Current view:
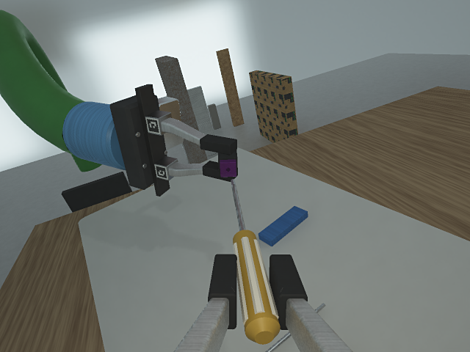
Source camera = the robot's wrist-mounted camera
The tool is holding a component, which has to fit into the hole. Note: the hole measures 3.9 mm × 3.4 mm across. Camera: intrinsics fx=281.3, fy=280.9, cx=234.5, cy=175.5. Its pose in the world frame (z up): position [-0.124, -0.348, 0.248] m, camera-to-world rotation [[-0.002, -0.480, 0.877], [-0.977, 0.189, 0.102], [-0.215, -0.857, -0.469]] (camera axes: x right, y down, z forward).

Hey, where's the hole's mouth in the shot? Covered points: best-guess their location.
(228, 169)
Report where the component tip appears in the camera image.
(232, 180)
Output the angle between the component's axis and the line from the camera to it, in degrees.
25
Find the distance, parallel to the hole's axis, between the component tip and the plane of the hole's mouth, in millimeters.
21.3 mm
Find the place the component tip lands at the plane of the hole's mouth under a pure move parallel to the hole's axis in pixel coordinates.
(231, 167)
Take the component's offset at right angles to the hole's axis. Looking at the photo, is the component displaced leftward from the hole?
No
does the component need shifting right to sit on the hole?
no
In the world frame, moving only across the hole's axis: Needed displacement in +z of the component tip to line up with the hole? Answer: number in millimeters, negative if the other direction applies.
-1.4
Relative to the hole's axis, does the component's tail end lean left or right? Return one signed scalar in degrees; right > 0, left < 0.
3
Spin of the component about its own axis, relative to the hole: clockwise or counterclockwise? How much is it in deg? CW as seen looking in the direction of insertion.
Unclear from this view: somewhere between 13 degrees clockwise and 51 degrees counterclockwise. A closer look or another angle would help.
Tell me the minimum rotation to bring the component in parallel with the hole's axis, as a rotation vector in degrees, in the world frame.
[0, -7, -4]
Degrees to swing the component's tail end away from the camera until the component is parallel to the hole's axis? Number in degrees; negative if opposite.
7
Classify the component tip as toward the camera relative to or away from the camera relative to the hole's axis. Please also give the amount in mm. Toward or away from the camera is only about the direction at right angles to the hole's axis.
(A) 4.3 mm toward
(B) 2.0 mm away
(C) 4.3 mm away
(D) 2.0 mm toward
D
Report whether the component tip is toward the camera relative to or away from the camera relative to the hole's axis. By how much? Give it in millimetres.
2.0 mm toward
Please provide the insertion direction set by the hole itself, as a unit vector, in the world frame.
[1.00, 0.03, 0.04]
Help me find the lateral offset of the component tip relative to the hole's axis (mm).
3.8
